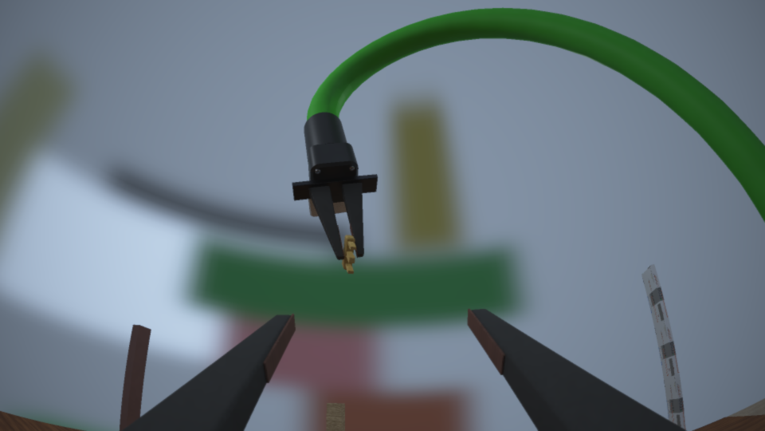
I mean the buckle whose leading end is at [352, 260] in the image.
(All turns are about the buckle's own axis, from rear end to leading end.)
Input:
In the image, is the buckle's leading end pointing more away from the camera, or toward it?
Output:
Toward
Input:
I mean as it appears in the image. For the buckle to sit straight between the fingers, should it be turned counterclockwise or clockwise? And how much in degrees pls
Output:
Counterclockwise, 12°
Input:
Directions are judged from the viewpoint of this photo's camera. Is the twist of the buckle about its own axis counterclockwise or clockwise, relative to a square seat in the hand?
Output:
Clockwise
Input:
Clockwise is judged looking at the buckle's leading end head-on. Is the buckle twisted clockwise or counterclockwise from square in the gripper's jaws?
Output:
Clockwise
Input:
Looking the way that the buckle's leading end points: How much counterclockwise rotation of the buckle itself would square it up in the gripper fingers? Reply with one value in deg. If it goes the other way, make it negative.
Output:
-12
